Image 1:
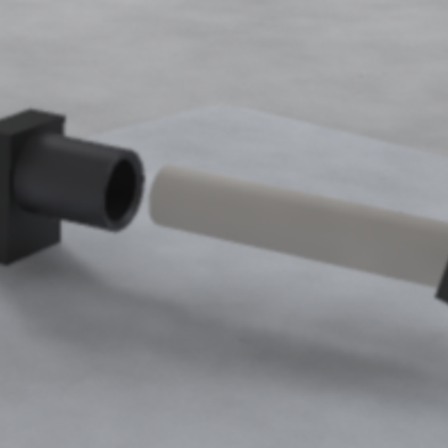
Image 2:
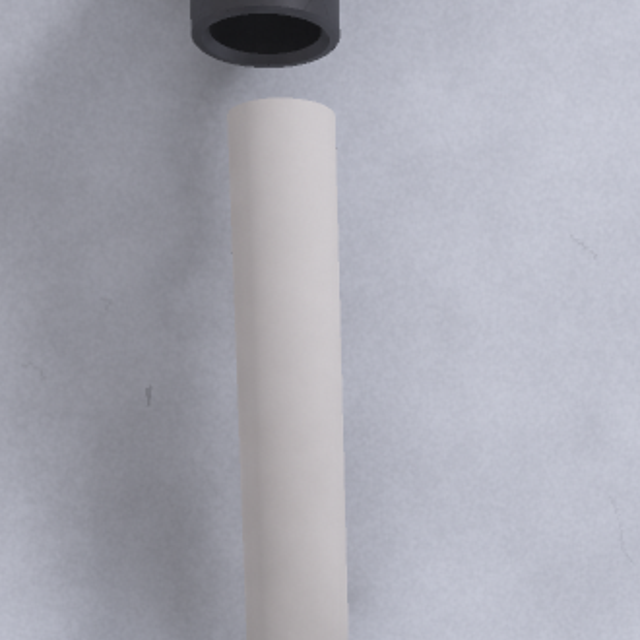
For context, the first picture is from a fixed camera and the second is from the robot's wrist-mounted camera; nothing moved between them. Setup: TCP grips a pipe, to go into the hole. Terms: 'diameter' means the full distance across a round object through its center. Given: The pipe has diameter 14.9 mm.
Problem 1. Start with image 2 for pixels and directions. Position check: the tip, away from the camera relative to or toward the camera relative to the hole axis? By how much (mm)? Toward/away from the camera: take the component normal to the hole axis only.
Toward, 0.7 mm
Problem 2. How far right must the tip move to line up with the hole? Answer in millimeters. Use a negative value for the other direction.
-1.8
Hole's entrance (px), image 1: [123, 191]
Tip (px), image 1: [164, 194]
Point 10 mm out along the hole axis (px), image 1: [159, 199]
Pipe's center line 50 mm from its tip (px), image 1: [354, 236]
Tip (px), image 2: [281, 117]
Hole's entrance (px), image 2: [266, 40]
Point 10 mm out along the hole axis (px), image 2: [268, 116]
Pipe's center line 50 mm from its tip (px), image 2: [292, 480]
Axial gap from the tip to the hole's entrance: 10.2 mm
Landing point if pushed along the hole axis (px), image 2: [278, 38]
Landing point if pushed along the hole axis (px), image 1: [127, 186]
